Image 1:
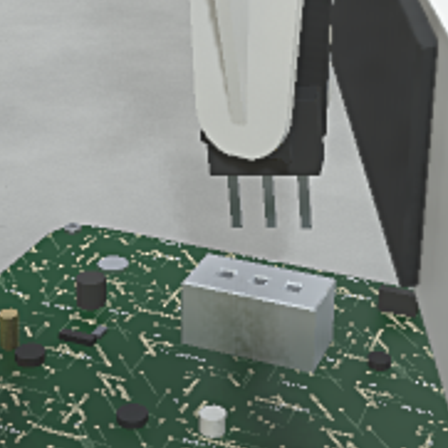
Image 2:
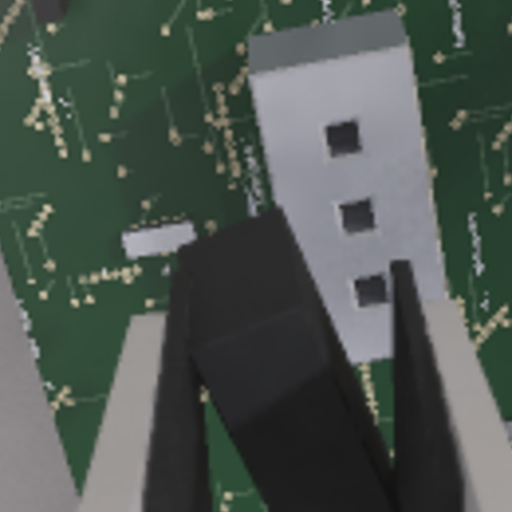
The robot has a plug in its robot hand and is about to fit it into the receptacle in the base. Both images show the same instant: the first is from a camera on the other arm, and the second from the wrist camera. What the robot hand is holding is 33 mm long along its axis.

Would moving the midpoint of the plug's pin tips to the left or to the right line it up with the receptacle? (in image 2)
right
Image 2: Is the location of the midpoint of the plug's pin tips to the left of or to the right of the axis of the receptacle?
left
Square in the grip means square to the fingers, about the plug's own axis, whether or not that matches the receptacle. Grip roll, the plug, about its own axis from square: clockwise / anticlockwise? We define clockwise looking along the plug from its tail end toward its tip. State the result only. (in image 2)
anticlockwise
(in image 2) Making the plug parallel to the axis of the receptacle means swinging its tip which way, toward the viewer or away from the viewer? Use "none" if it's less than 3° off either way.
away
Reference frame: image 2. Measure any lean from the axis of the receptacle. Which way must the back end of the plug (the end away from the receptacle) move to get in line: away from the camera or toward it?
Toward it
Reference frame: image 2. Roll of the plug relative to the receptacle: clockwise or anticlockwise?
anticlockwise
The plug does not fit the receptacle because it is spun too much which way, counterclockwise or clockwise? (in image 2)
counterclockwise
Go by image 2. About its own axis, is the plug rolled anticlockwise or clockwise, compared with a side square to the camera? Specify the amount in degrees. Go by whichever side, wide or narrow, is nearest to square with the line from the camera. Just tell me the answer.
anticlockwise, 12°
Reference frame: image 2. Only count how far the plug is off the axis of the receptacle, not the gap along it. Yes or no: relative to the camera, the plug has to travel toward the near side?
Yes
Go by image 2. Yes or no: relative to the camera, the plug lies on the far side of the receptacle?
Yes
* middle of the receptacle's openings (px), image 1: [259, 279]
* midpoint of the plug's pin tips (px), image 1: [272, 225]
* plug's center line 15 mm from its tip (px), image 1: [267, 166]
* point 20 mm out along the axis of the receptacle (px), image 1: [261, 198]
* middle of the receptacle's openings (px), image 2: [357, 218]
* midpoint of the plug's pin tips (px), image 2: [272, 273]
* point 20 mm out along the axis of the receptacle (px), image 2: [371, 297]
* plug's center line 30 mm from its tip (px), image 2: [306, 445]
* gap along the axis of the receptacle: 9.6 mm
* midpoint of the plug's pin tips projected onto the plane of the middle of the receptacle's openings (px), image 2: [271, 236]
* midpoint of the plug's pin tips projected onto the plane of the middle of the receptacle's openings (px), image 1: [270, 263]
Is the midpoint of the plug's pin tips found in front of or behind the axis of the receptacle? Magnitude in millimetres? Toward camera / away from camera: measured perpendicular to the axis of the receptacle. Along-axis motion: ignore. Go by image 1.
behind, 8.3 mm
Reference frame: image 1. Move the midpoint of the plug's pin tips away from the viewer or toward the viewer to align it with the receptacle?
toward
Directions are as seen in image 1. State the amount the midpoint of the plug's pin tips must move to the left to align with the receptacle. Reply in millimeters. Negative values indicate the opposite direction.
+2.6
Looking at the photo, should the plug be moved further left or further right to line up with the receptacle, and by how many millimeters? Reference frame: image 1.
Further left, 2.6 mm
